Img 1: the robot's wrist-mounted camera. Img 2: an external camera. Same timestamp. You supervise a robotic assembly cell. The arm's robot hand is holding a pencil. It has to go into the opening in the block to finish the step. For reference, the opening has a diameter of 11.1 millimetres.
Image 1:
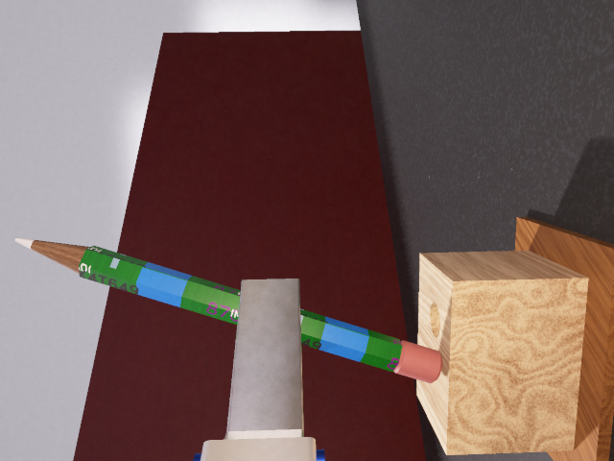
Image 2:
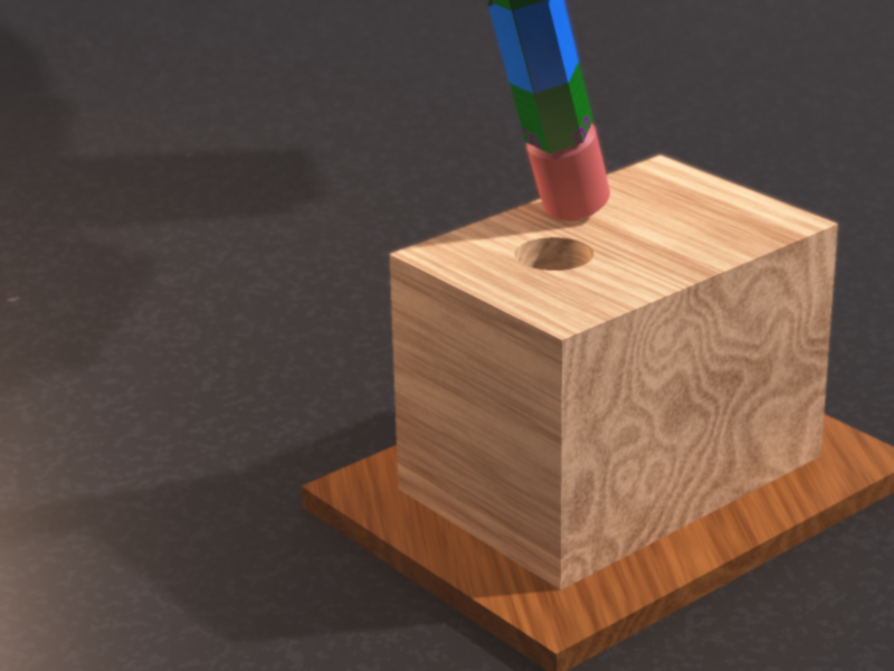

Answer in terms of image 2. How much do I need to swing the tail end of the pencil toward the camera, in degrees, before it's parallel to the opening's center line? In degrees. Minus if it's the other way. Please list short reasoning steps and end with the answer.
If it were straight, the pencil would be seen about 67° from end-on
It's seen about 53° from end-on
Its tail end leans 67 - 53 = 14° toward the camera, so its leading end points away from the camera
Answer: -14
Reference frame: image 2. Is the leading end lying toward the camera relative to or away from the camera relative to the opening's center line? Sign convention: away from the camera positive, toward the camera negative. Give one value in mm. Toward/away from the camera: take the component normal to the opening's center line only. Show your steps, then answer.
Image 2: leading end at (577, 203), opening at (554, 253)
Image 1: leading end at (436, 367), opening at (434, 319)
Let g be the gap along the axis, d the offset away from image 2's camera, and s the offset to the right in image 2
s ≈ 3.3 mm
In image 2 it looks 7.3 mm out along the axis: 0.91 g + 0.42 d = 7.3
In image 1 it looks 14.4 mm across the axis (down is positive): 0.9 d + 0.44 s = 14.4
Solving: g = 1.4 mm, d = 14.4 mm
Answer: 14.4
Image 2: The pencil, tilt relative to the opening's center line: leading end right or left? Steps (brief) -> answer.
Leading end at (577, 203)
30 mm back along its center line: (533, 32)
If it were straight, that would be at (579, 4)
The difference has a component of 45.3 px left
At about 7.3 px/mm, that's 45.3 / 7.3 = 6.2 mm
Its tail end leans asin(6.2 / 30) = 12° that way, so its leading end points right
Answer: Right
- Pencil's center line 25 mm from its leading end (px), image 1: (358, 344)
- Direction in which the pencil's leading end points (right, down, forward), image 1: [0.95, 0.30, 0.04]
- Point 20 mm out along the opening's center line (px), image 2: (554, 119)
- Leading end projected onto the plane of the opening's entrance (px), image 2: (577, 212)
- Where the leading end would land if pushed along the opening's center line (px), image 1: (441, 367)
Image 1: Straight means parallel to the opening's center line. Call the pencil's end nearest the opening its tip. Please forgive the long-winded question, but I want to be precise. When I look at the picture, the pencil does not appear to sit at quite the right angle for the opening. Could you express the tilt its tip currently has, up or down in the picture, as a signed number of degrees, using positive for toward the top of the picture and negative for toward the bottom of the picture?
-18°
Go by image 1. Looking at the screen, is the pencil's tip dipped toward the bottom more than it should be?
Yes
